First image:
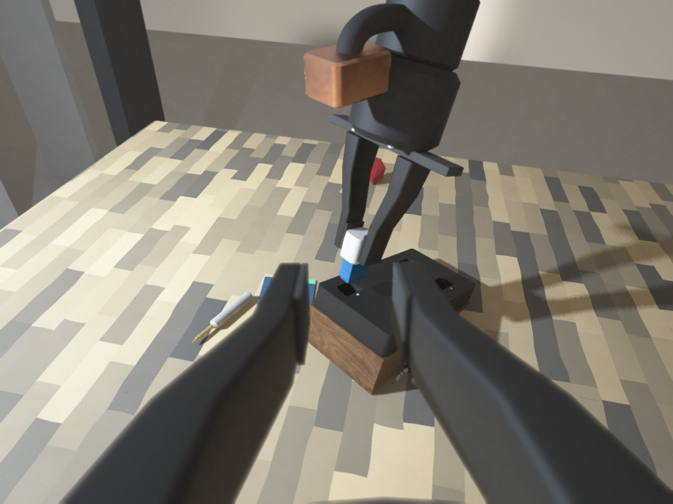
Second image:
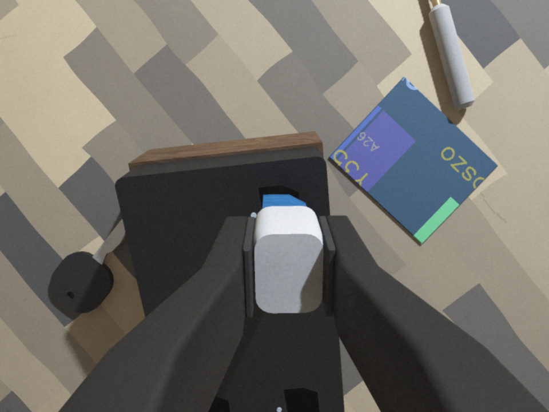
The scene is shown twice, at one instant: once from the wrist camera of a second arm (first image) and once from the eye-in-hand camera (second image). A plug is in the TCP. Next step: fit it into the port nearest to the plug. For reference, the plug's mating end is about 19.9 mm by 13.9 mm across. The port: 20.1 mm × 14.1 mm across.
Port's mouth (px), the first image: (348, 288)
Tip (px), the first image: (351, 276)
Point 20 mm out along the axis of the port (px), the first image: (354, 267)
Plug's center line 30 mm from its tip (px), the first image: (359, 243)
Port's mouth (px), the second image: (280, 212)
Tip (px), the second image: (284, 222)
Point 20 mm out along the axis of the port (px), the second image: (281, 232)
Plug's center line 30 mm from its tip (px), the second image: (287, 260)
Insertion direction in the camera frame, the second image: [0.00, -0.31, 0.95]
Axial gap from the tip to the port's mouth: 11 mm
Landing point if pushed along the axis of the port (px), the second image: (283, 212)
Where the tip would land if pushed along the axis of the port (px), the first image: (347, 287)

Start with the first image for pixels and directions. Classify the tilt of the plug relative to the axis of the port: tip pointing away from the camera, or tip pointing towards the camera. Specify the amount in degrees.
0°

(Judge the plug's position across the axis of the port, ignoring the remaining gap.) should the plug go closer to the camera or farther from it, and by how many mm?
closer to the camera, 1 mm

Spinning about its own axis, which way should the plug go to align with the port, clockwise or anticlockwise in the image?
It should go anticlockwise.

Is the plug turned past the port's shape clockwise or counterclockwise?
clockwise

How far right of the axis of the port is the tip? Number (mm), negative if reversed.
-1

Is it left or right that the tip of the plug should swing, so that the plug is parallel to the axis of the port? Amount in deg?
0°

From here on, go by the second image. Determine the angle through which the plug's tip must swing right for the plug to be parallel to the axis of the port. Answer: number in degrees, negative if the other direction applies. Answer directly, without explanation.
0
